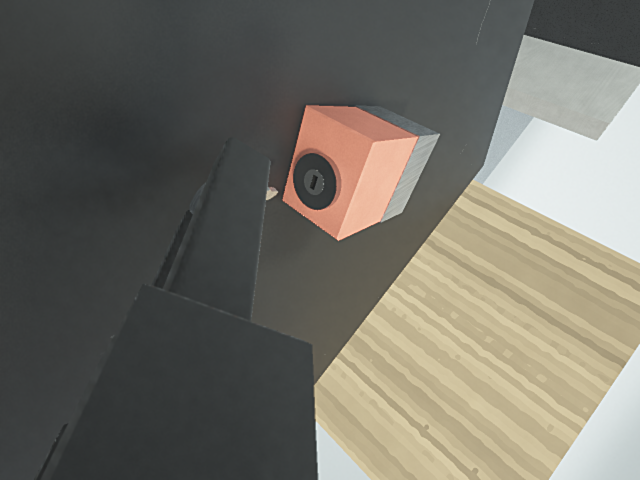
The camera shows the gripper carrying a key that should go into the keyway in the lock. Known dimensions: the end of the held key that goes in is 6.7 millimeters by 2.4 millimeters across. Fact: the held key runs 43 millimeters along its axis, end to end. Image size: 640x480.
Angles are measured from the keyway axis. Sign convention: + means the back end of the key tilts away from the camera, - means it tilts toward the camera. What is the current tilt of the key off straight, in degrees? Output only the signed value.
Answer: -11
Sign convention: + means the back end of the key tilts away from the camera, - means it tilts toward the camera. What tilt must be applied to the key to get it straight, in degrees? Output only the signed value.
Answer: +11
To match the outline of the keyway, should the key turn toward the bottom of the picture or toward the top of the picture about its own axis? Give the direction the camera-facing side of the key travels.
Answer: up
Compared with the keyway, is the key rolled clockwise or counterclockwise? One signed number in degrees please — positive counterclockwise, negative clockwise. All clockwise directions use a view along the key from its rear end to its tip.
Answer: -17
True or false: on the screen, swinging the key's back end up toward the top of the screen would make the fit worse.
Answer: True
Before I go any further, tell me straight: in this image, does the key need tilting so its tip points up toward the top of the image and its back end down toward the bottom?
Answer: Yes
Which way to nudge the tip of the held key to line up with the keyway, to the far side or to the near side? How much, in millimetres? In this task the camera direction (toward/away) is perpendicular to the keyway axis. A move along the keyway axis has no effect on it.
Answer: far side, 0.2 mm
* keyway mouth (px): (313, 182)
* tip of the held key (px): (275, 191)
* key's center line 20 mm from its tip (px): (243, 195)
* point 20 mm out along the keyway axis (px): (285, 188)
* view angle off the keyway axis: 41 deg
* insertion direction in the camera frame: [0.63, -0.27, 0.73]
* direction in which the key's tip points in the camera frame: [0.49, -0.20, 0.85]
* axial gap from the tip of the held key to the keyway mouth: 26.7 mm
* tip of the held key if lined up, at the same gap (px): (274, 191)
